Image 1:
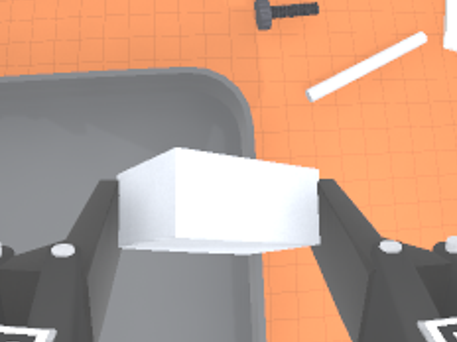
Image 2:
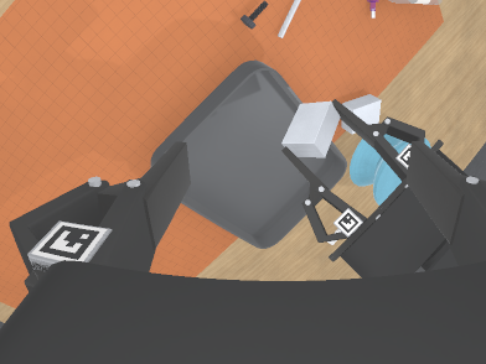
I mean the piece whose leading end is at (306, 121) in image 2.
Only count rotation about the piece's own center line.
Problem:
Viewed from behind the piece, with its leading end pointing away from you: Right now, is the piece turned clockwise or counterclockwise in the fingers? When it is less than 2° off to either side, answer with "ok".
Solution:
Clockwise

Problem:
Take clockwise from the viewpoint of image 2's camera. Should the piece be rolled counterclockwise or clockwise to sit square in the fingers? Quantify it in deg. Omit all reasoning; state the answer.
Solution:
Clockwise, 31°
